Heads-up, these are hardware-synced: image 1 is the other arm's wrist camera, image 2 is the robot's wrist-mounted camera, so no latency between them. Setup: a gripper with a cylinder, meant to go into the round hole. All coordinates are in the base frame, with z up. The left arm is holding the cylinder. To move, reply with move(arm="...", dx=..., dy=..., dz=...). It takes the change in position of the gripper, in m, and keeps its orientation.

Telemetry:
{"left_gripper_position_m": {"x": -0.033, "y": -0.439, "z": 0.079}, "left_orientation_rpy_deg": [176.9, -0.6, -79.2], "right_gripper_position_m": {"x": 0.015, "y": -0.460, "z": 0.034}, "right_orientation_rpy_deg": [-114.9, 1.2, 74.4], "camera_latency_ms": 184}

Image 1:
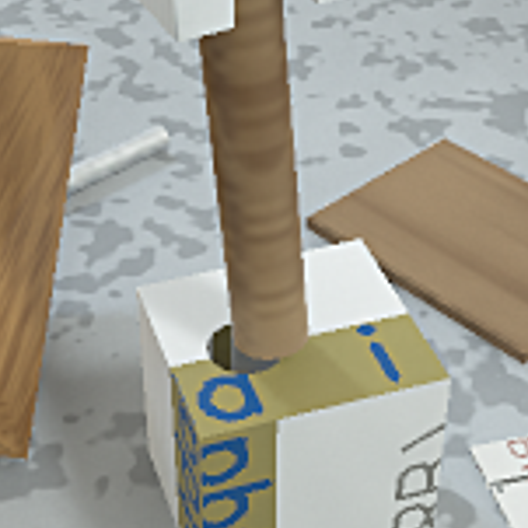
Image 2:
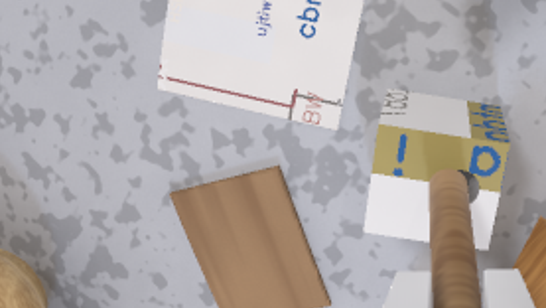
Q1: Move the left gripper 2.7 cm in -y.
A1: move(arm="left", dx=0.000, dy=-0.027, dz=0.000)
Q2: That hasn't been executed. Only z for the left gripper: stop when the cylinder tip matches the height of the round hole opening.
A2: move(arm="left", dx=0.000, dy=0.000, dz=-0.002)
